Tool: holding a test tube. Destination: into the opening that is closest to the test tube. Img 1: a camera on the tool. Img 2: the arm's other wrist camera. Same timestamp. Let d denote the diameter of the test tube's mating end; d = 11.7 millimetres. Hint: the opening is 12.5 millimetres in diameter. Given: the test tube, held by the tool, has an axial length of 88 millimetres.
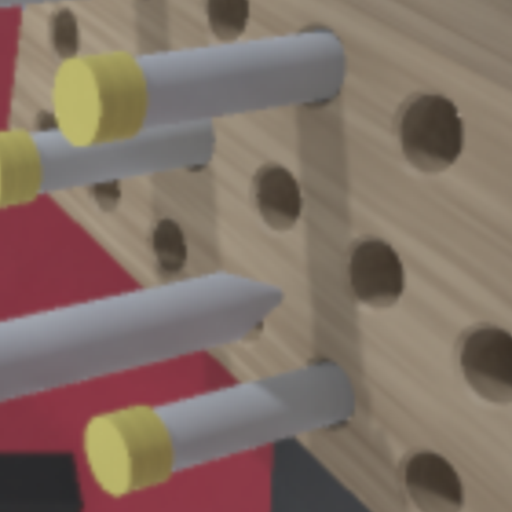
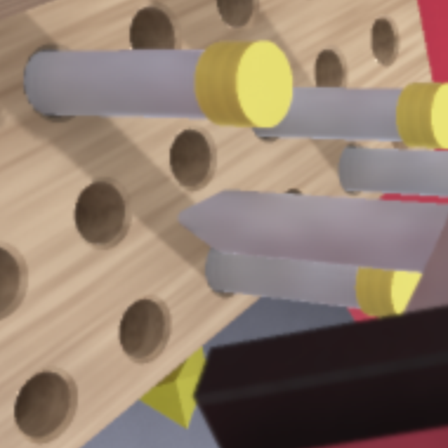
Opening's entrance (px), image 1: x=371, y=275
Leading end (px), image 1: x=277, y=295
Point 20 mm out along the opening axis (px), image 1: x=280, y=297
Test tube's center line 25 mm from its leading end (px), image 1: x=153, y=325
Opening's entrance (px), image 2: x=104, y=213
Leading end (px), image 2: x=183, y=217
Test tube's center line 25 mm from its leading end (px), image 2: x=290, y=226
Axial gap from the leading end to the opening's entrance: 20.0 mm
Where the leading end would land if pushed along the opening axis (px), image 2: x=107, y=211
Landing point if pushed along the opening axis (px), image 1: x=368, y=273
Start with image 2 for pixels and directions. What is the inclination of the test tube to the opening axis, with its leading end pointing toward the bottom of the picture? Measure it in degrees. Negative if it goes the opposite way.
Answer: 0
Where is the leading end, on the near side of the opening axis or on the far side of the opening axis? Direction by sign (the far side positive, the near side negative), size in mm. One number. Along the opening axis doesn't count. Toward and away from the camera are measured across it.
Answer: 0.7
